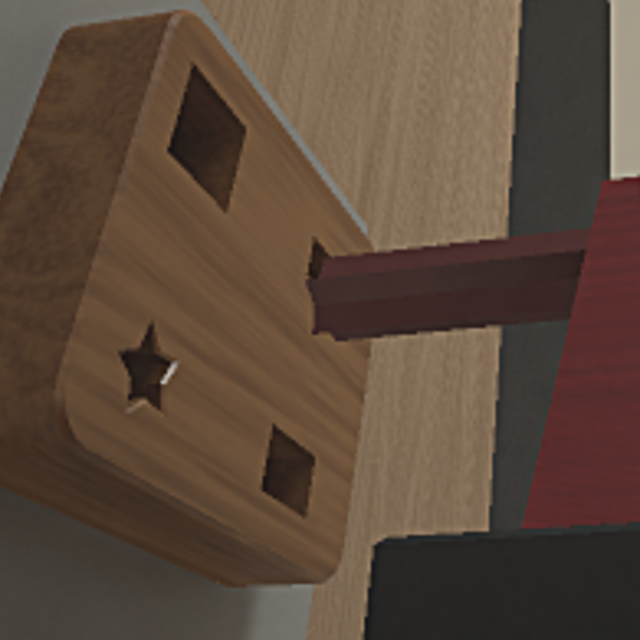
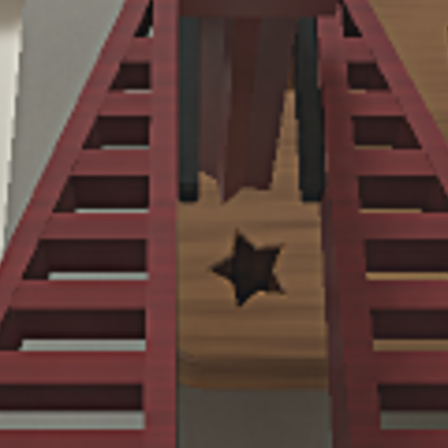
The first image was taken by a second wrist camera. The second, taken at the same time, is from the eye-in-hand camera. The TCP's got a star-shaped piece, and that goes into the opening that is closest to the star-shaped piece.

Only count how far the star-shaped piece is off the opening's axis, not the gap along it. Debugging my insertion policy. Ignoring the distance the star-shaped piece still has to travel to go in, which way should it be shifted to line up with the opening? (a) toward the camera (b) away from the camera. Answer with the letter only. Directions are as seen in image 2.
a

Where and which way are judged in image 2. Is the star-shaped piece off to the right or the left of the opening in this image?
The left

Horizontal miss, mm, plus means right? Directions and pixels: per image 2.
-4 mm

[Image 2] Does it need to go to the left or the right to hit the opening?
right
